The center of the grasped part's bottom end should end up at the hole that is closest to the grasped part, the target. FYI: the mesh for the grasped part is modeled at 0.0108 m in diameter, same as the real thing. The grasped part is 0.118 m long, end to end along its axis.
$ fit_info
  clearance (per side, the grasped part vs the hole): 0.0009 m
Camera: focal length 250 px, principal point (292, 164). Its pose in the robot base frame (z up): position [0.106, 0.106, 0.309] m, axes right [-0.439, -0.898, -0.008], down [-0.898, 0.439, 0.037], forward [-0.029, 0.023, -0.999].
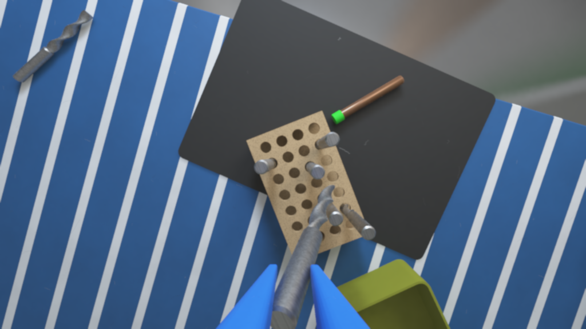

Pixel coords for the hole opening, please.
(316, 182)
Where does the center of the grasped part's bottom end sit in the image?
(329, 189)
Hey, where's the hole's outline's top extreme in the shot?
(316, 177)
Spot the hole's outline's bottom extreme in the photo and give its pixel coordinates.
(316, 188)
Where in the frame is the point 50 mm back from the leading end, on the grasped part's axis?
(317, 221)
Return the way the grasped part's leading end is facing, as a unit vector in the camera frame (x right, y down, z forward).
[0.27, -0.27, 0.92]
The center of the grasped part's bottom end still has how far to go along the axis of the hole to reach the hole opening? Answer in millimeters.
Can't tell exactly when looking along the axis: probably 74 to 103 mm. A side view would settle it.
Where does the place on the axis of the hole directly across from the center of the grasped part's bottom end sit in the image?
(326, 195)
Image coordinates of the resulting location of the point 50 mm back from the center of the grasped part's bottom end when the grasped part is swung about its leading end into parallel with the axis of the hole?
(342, 202)
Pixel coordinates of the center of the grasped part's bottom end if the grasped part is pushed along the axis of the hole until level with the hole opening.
(318, 179)
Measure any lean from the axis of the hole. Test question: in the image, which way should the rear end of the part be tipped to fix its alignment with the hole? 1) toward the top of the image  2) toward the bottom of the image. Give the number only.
1
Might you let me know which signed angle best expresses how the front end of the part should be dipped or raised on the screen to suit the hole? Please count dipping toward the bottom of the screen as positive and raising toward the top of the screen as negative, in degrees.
+13.7°
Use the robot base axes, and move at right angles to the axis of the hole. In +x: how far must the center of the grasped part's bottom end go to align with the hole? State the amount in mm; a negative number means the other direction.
-3
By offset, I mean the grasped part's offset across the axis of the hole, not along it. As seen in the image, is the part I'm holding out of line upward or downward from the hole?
upward
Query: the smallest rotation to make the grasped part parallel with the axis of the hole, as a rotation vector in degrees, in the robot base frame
[20, 6, 0]
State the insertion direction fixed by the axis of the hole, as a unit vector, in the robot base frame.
[0.00, 0.00, -1.00]
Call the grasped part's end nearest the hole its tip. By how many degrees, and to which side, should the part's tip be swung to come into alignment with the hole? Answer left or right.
15.4 degrees, left
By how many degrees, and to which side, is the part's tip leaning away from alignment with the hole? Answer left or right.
15.4 degrees, right
